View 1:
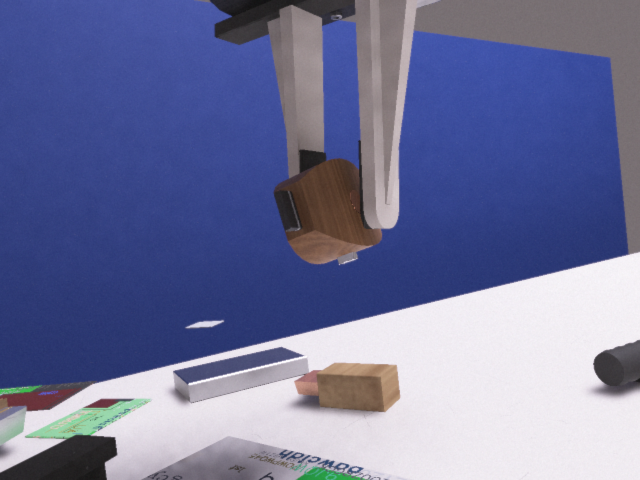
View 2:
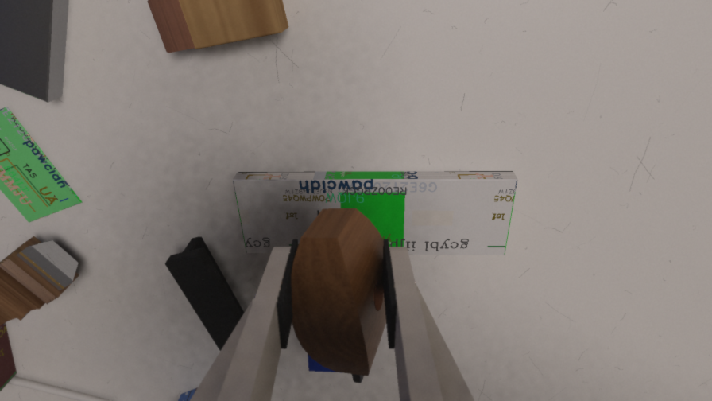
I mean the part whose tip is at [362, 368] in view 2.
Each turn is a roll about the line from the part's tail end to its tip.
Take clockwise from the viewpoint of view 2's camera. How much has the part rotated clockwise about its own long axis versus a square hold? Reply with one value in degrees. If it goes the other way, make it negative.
18
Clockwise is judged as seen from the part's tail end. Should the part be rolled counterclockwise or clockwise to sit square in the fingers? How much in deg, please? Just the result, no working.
Counterclockwise, 18 degrees
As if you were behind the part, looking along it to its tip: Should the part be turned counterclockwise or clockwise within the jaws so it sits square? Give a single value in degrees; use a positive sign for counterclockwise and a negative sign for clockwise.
18
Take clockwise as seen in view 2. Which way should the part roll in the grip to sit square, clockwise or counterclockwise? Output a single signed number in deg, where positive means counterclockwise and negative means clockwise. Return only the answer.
18
